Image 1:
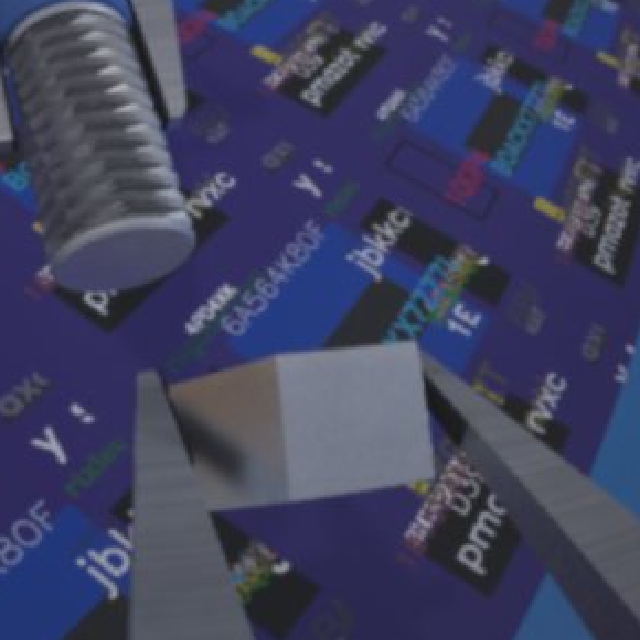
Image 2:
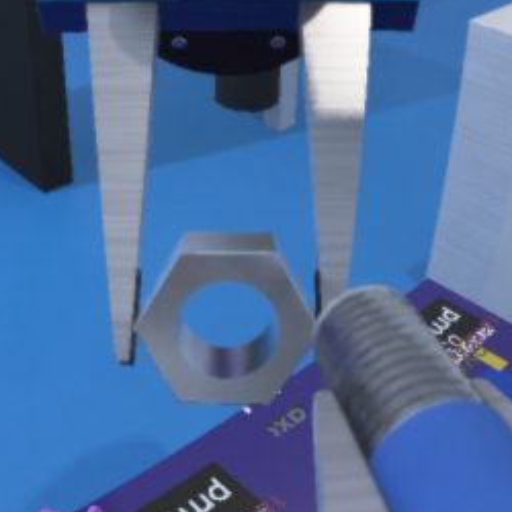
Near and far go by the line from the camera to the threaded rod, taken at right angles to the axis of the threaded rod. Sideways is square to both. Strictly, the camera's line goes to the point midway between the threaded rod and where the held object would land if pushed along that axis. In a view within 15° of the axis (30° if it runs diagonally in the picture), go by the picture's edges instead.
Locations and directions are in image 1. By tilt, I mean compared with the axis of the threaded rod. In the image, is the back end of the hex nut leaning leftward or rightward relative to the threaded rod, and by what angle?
Leftward, 10°
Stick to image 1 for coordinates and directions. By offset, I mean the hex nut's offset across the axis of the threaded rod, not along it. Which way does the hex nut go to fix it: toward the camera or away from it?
Toward the camera, 17 mm.
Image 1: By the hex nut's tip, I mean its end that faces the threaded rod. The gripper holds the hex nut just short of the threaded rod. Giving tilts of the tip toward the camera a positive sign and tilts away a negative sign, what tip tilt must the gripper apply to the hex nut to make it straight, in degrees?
-5°
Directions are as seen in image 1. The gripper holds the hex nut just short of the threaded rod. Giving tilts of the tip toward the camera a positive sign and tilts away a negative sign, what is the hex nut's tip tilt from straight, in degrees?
+5°
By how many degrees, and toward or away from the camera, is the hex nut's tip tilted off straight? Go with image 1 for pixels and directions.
5 degrees, toward the camera.
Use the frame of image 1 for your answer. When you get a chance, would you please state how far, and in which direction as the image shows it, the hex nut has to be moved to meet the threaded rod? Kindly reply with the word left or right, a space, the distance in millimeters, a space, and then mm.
left 22 mm
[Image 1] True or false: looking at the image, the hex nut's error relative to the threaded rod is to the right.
True
